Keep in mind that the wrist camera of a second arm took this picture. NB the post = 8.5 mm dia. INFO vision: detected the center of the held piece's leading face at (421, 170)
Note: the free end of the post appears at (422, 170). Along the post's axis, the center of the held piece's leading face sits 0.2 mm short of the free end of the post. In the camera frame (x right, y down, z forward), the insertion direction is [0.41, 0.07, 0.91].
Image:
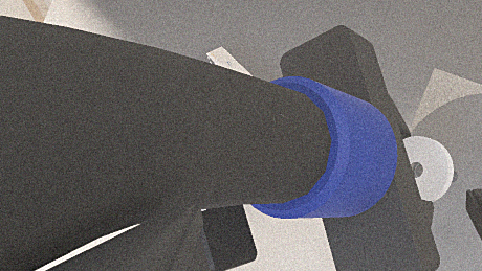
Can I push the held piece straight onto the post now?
Yes. It's lined up and straight, so slide it straight on.
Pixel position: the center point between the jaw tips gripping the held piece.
(418, 170)
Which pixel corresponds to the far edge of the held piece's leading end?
(391, 165)
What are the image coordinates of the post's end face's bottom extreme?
(420, 177)
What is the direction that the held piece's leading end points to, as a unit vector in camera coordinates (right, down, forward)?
[0.41, 0.07, 0.91]
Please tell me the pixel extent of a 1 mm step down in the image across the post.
1.6
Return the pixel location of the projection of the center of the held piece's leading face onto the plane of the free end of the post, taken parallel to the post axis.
(421, 170)
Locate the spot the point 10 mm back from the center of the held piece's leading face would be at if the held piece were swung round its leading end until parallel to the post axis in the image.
(415, 169)
